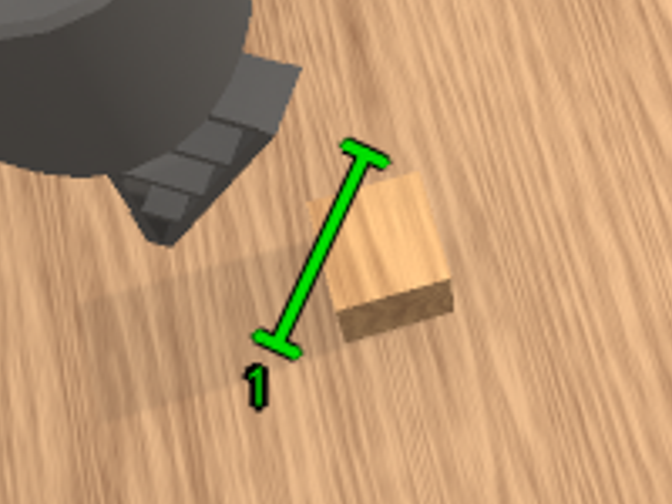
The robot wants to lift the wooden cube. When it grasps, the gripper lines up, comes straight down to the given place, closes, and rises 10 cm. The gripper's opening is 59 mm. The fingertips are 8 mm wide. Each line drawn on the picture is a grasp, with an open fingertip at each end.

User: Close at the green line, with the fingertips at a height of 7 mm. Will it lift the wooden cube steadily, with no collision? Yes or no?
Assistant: No
